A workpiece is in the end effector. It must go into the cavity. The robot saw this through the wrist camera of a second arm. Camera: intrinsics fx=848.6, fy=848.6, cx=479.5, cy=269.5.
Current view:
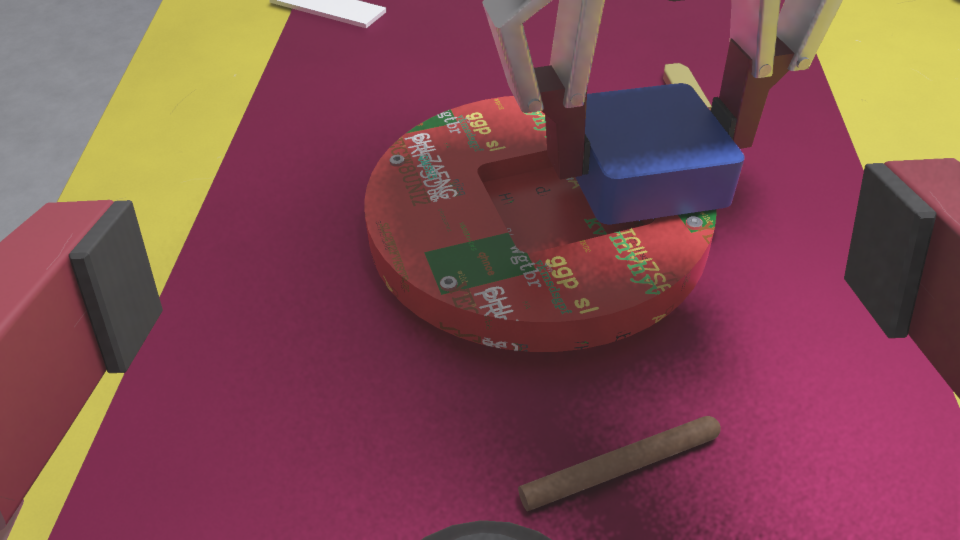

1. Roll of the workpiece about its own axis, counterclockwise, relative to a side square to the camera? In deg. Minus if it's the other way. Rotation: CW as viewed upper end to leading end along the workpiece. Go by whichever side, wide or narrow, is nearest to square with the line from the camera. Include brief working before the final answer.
Across its leading end, its midline runs from [578, 182] to [704, 165]
Square to the camera, that would run from [576, 162] to [710, 184]
So it's rolled about 28° counterclockwise
=> 28
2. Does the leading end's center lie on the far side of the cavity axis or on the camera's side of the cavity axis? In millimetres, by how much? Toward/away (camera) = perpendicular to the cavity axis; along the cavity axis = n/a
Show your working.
Leading end at [642, 173], cavity at [563, 192]
Gap along the axis ≈ 2.4 mm
Pushed straight in, it lands at [641, 178]
Its miss has a component of 21.3 px away from the camera
Scale that way ≈ 1.59 px/mm
Offset = 21.3 / 1.59 = 13.4 mm
=> 13.4 mm to the far side
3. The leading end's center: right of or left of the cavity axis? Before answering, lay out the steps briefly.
Leading end at [642, 173], cavity at [563, 192]
Gap along the axis ≈ 2.4 mm
Pushed straight in, it lands at [641, 178]
Its miss has a component of 76.6 px right
Scale that way ≈ 2.54 px/mm
Offset = 76.6 / 2.54 = 30.2 mm
=> right
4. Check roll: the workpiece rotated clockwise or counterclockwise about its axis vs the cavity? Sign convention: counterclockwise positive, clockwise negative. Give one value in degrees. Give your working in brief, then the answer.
Across its leading end, its midline runs from [578, 182] to [704, 165]
Matched to the cavity, that would run from [580, 185] to [701, 162]
So it's rolled about 5° clockwise
=> -5
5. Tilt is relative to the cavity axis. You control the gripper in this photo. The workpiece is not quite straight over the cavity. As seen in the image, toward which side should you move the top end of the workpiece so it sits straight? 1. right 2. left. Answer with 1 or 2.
2
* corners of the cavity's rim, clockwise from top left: [473, 166], [600, 138], [660, 221], [520, 255]
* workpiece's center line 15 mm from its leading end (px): [648, 142]
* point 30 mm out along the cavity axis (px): [567, 130]
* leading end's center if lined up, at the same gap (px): [563, 188]
